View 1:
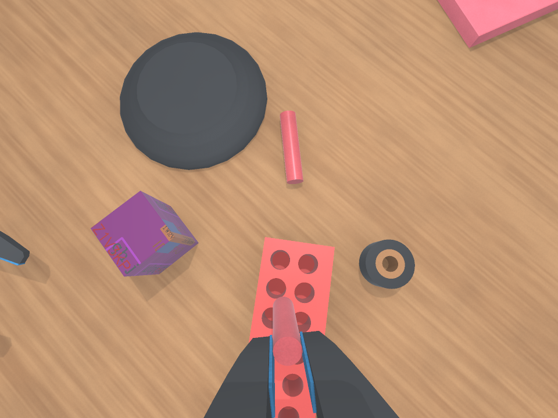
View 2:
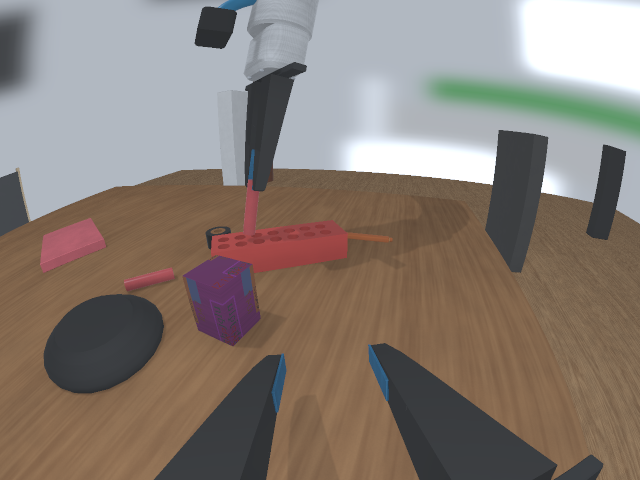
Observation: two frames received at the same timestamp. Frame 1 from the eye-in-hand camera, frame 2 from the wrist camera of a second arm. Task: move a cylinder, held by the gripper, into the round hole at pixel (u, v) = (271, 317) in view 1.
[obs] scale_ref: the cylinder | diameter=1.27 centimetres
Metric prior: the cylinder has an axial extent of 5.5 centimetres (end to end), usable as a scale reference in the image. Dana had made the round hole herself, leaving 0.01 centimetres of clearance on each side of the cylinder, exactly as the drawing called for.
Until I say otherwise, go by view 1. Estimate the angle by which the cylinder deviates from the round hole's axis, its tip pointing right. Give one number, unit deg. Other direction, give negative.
-2.6
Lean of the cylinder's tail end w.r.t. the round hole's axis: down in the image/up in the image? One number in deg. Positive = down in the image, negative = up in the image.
11.7
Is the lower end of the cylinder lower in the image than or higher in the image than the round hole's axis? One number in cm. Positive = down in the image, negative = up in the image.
-0.77
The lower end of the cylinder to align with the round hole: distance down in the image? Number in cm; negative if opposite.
0.77
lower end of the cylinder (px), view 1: [283, 306]
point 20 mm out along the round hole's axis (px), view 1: [270, 323]
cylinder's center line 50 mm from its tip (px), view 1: [287, 345]
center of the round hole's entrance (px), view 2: [258, 241]
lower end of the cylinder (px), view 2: [249, 233]
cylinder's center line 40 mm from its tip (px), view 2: [252, 195]
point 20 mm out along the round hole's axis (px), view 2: [256, 223]
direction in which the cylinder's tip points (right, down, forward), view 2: [-0.15, 0.95, 0.27]
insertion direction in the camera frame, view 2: [0.01, 0.92, 0.40]
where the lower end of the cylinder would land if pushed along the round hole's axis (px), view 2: [249, 240]
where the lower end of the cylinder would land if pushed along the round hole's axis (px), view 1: [283, 305]
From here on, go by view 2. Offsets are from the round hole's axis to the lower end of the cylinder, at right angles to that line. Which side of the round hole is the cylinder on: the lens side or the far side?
the far side
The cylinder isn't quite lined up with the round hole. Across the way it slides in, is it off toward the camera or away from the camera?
away
